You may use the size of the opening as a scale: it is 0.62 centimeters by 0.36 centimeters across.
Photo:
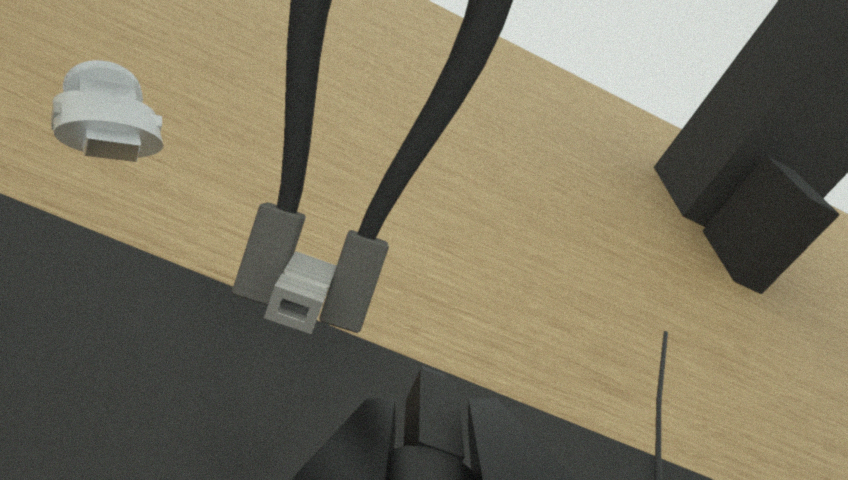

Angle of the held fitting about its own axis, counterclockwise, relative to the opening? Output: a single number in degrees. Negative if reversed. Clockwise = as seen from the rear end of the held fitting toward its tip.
-1
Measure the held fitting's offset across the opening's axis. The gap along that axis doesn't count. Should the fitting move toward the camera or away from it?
toward
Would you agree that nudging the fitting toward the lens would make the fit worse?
No
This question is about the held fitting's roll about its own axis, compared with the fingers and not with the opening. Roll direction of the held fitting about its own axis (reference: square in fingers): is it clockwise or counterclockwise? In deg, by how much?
23 degrees clockwise
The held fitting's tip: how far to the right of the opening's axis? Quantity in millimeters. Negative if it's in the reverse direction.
32.6
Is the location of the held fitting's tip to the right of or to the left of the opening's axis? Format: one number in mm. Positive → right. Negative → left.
32.6
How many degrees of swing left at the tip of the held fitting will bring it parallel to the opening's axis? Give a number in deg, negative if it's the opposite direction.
0
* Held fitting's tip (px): [431, 375]
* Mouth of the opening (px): [293, 310]
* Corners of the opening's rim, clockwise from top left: [281, 298], [309, 307], [304, 321], [277, 312]
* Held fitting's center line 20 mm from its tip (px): [432, 431]
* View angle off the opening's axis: 28 degrees
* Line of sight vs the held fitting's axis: 31 degrees
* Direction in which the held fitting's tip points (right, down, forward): [0.00, -0.31, 0.95]
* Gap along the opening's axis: 2.0 mm
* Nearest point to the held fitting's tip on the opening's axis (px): [291, 314]
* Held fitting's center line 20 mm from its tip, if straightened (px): [432, 431]
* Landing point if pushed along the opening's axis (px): [431, 370]
